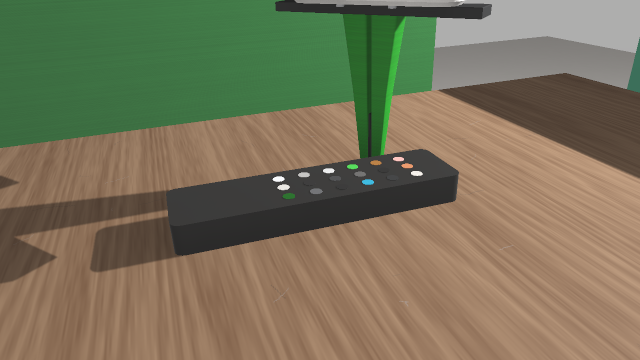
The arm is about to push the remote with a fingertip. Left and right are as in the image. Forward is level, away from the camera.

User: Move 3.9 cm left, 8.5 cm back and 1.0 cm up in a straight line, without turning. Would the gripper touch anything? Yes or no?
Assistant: Yes
